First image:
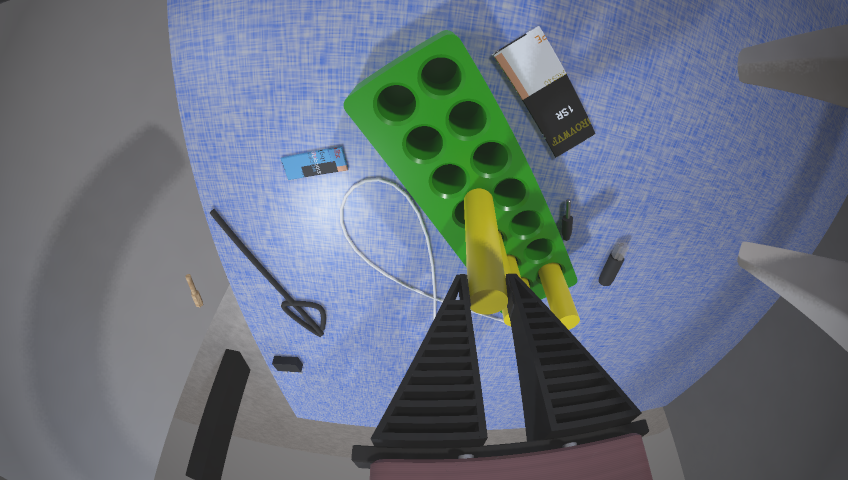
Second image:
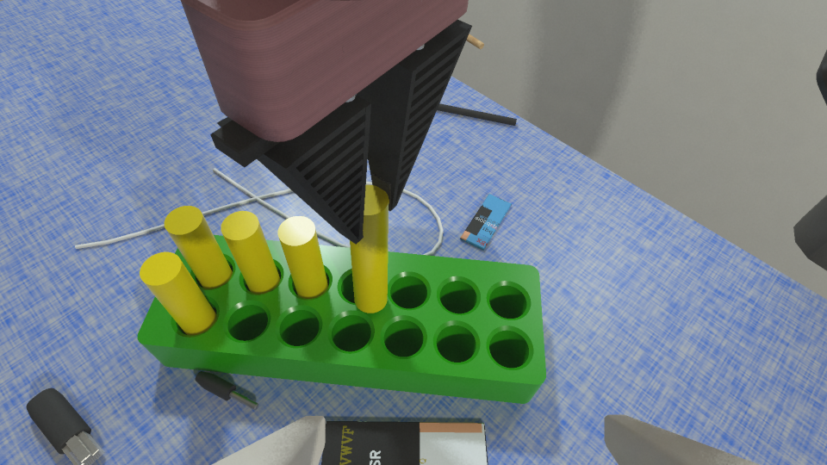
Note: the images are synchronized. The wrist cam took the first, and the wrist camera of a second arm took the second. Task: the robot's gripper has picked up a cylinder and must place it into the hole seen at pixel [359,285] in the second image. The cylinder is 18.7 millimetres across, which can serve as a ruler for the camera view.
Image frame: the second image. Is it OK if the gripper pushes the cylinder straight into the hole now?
No. Tilt the cylinder's tail end 4° nearer to the camera, pivoting on its tip. Move the cylinder 5.8 mm to the left and 10.8 mm further from the camera. Then push it straight in.
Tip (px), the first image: (478, 200)
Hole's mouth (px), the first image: (471, 213)
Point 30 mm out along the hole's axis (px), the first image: (476, 243)
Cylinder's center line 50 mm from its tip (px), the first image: (484, 255)
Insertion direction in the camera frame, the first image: [0.00, -0.64, 0.77]
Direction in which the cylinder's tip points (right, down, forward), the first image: [0.07, -0.66, 0.75]
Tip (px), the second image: (370, 298)
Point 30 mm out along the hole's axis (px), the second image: (356, 257)
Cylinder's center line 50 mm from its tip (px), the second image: (369, 243)
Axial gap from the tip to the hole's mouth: 2.3 mm
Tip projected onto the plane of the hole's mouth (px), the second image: (371, 300)
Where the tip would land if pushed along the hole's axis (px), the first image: (477, 198)
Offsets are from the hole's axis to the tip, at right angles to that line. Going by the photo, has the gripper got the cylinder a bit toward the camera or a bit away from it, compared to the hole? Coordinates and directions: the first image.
A bit toward the camera, 10.5 mm.
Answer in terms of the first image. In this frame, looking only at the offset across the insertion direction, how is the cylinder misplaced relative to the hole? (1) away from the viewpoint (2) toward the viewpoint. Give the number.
2
